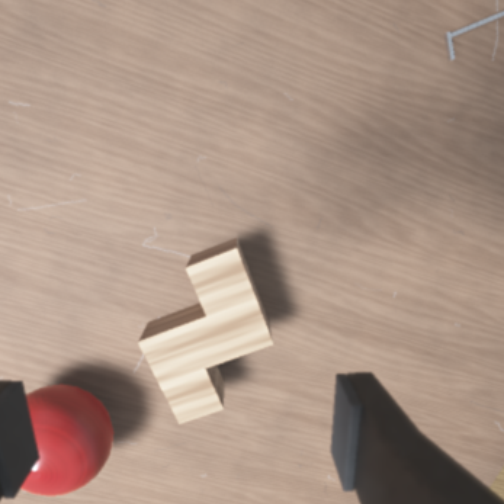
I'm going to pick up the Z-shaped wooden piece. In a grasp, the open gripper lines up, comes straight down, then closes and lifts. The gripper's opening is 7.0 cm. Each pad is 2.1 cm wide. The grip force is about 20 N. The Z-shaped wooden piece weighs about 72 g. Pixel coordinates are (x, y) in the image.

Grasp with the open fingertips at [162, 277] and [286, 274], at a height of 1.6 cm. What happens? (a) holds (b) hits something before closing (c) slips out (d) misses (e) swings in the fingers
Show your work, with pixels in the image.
Way in: clear.
The fingers overlap it by 1.6 cm from their tips.
Width at the pads: 3.6 cm
Once gripped, the pads press on it head-on.
Weight: about 72 g
Center of mass: [207, 332], 3.5 cm horizontally from the middle of where it's gripped
The pads can hold that.
Answer: a
